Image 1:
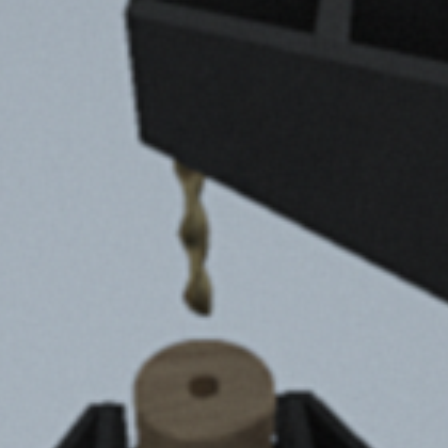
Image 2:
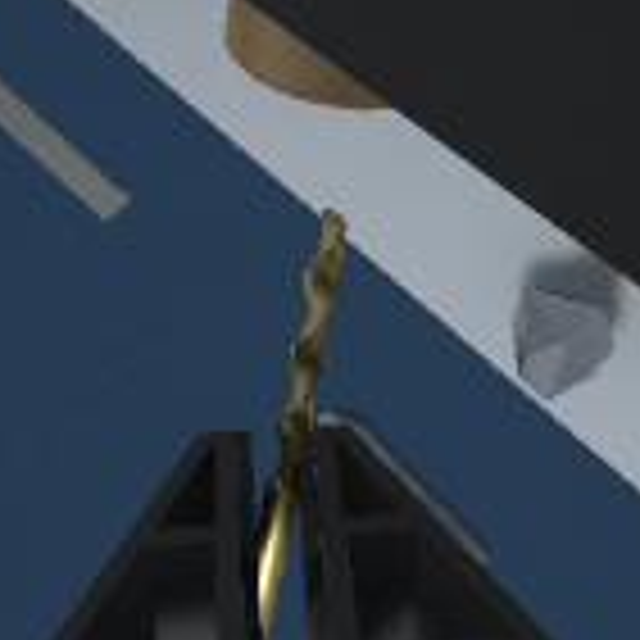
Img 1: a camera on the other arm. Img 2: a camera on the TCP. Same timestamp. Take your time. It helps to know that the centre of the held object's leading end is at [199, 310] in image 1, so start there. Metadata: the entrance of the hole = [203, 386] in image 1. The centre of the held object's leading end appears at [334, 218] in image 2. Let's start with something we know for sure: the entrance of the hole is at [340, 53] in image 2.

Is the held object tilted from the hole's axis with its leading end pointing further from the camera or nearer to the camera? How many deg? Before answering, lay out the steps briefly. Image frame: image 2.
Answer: Leading end at [334, 218]
30 mm back along its center line: [283, 482]
If it were straight, that would be at [282, 490]
The difference has a component of 8.5 px further from the camera
At about 6.87 px/mm, that's 8.5 / 6.87 = 1.2 mm
Its rear end leans asin(1.2 / 30) = 2° that way, so its leading end points nearer to the camera
=> 2 degrees nearer
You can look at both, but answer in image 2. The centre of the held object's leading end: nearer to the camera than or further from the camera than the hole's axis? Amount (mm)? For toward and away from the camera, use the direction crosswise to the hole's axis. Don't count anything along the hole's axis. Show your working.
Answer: Image 2: leading end at [334, 218], hole at [340, 53]
Image 1: leading end at [199, 310], hole at [203, 386]
Let g be the gap along the axis, d the offset away from image 2's camera, and s the offset to the right in image 2
s ≈ 1.9 mm
In image 2 it looks 12.6 mm out along the axis: 0.9 g - 0.43 d = 12.6
In image 1 it looks -0.5 mm across the axis (right is positive): -1.0 d - 0.02 s = -0.5
Solving: g = 14.2 mm, d = 0.5 mm
=> 0.5 mm further
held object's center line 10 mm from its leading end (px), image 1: [194, 237]
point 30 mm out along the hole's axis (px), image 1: [202, 178]
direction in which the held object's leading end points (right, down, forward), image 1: [0.10, 0.62, 0.78]
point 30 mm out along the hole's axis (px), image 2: [283, 372]
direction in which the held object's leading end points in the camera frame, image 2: [0.08, -0.66, -0.74]
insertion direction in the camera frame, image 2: [0.09, -0.69, -0.72]
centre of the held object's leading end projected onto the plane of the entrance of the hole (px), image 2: [365, 55]
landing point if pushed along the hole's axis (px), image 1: [199, 397]
